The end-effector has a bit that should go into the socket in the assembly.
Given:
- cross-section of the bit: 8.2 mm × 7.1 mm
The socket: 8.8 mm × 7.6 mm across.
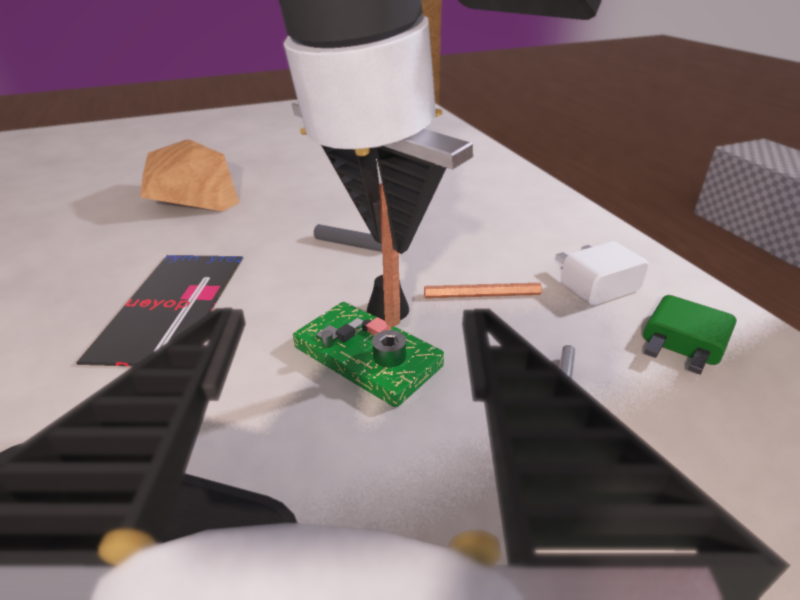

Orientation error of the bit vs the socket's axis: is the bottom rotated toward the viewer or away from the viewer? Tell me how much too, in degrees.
0 degrees
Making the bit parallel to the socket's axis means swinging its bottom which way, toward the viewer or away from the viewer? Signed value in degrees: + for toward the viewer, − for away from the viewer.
0
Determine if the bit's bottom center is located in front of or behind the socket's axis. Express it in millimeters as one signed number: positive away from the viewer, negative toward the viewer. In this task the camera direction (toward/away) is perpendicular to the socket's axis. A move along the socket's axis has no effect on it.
2.7
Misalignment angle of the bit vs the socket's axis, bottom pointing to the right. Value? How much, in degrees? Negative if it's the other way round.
0
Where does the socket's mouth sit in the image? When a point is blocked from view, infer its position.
(389, 340)
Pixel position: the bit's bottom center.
(392, 322)
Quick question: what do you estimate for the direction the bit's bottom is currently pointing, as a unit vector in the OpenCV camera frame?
[0.02, 0.82, 0.57]
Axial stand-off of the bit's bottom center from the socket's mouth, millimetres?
9.4 mm
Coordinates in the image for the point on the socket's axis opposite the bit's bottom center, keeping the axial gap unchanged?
(388, 326)
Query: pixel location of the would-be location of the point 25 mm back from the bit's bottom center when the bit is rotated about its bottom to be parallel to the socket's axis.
(391, 281)
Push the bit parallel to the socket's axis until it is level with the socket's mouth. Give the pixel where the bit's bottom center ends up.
(393, 337)
